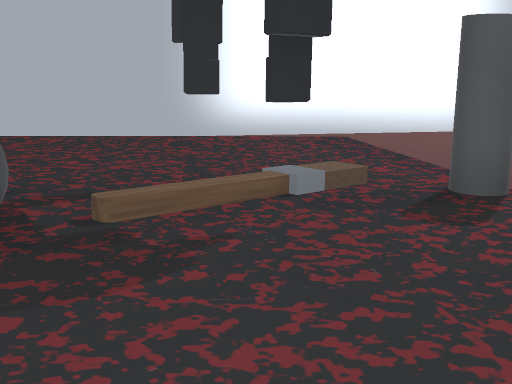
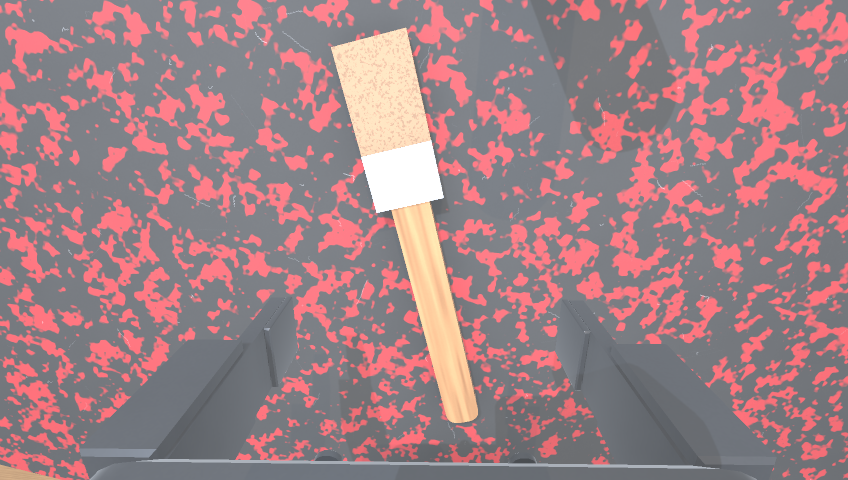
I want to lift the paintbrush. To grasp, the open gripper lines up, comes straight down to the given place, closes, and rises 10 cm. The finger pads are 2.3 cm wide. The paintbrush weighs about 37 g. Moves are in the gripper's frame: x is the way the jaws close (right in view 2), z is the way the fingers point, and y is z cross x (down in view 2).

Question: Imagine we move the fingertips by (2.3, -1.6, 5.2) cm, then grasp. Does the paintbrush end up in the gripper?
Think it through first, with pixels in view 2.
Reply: Open fingertips: (373, 238) and (576, 240)
Their height above the table: 0.8 cm
Way in: clear.
The fingers overlap it by 0.4 cm from their tips.
Width at the pads: 1.8 cm
Once gripped, the pads press on it head-on.
Weight: about 37 g
Center of mass: (418, 231), 0.2 cm horizontally from the middle of where it's gripped
The pads can hold that.
Answer: Yes.

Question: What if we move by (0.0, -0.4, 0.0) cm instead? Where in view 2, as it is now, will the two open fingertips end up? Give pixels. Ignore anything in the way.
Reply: (294, 312) and (559, 315)

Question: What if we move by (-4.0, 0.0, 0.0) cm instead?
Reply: (189, 322) and (450, 324)

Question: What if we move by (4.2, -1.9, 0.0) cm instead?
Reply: (406, 276) and (681, 279)

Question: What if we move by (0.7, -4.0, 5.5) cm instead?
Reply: (338, 188) and (547, 189)
